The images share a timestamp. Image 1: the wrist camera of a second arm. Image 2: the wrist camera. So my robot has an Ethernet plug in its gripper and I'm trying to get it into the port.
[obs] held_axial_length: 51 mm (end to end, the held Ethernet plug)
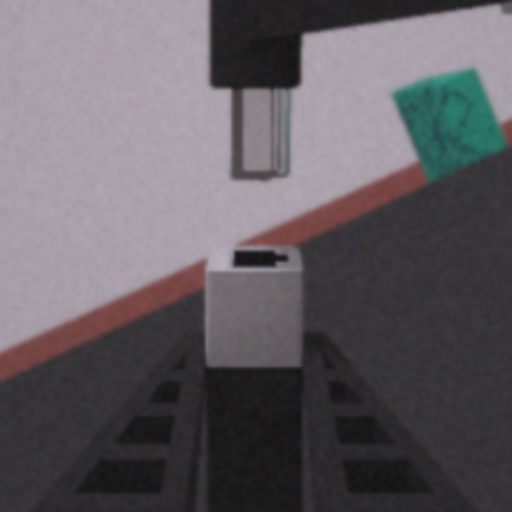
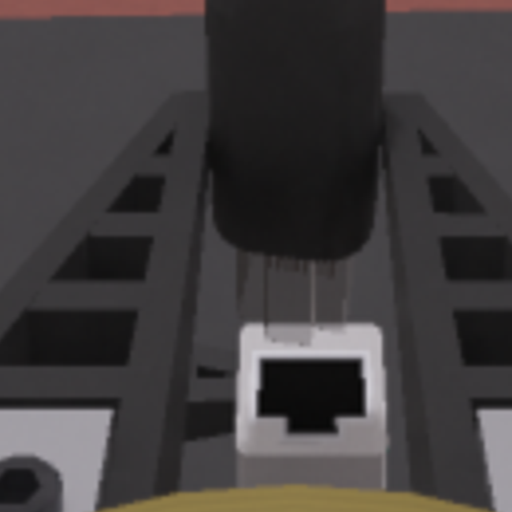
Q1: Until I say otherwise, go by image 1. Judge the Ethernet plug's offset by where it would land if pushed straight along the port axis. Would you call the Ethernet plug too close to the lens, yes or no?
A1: Yes

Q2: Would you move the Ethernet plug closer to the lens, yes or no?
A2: No

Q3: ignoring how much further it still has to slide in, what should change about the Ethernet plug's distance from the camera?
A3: make it farther
